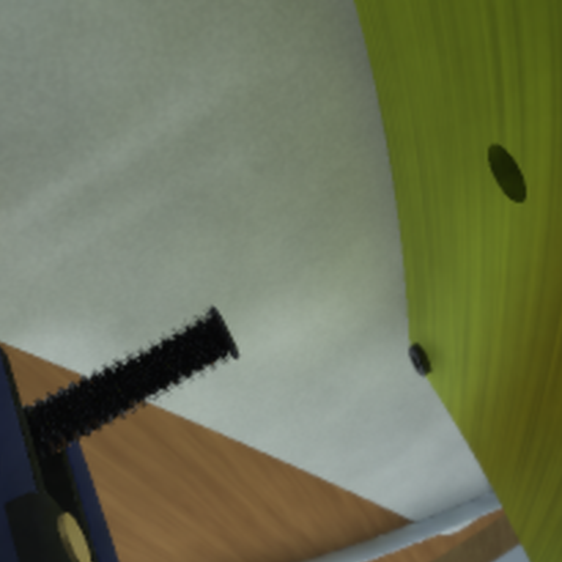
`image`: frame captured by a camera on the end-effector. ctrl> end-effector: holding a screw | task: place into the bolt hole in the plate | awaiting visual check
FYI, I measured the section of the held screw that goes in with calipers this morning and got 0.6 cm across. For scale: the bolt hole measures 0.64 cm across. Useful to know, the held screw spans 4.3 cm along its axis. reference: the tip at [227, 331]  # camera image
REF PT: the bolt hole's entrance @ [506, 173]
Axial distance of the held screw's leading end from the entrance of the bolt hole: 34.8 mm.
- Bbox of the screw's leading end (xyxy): [213, 304, 240, 358]
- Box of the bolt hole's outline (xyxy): [487, 143, 526, 203]
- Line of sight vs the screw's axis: 86°
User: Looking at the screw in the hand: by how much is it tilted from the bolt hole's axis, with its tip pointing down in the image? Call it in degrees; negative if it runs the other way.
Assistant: 0
